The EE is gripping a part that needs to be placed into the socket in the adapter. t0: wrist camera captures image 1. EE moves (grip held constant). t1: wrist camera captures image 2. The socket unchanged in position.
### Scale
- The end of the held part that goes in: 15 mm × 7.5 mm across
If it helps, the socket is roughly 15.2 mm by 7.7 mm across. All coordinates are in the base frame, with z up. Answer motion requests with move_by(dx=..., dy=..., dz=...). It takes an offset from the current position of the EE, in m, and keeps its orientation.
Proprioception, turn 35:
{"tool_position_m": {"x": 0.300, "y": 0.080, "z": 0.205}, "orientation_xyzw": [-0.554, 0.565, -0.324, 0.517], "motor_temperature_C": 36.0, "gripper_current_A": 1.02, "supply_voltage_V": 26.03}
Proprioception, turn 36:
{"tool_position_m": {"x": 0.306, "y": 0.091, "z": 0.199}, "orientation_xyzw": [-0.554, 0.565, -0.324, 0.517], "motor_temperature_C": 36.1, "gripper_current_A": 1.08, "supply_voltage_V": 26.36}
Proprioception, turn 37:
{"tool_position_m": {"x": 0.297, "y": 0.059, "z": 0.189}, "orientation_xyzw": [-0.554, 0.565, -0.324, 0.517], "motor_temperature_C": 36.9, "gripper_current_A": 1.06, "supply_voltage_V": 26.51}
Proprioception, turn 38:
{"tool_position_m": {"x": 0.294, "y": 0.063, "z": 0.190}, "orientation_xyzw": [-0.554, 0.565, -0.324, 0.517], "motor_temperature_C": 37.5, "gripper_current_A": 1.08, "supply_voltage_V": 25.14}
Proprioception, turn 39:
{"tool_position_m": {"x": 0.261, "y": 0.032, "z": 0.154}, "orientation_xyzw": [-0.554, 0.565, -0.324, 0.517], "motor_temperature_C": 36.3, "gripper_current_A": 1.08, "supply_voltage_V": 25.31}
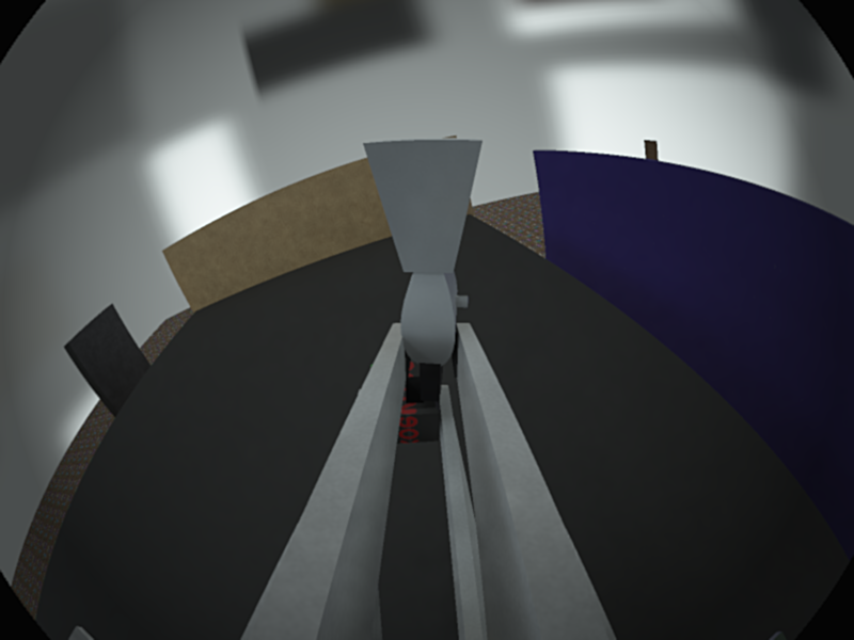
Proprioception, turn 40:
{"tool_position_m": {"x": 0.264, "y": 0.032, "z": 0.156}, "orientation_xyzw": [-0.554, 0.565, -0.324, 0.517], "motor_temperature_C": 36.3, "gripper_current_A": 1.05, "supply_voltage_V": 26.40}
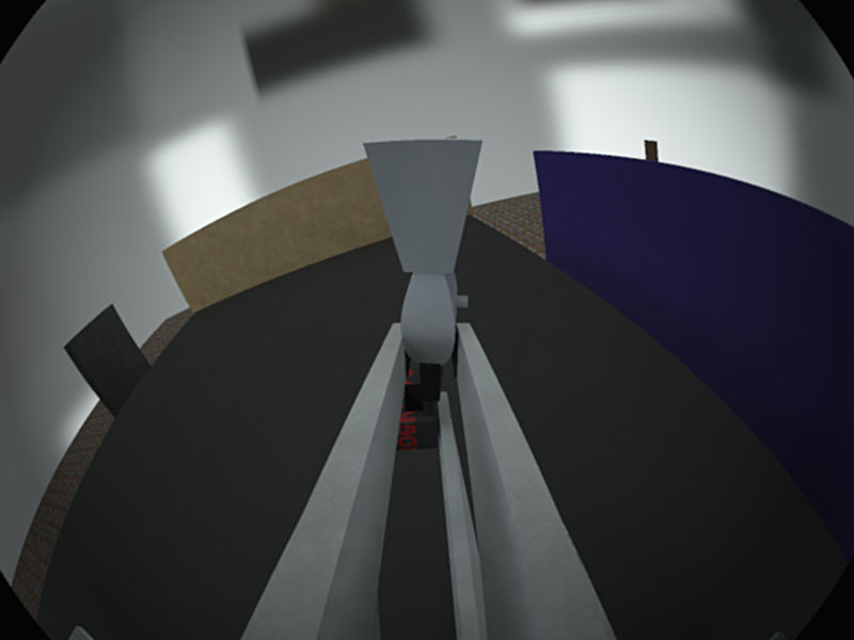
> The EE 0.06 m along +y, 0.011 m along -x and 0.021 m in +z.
move_by(dx=-0.011, dy=0.060, dz=0.021)
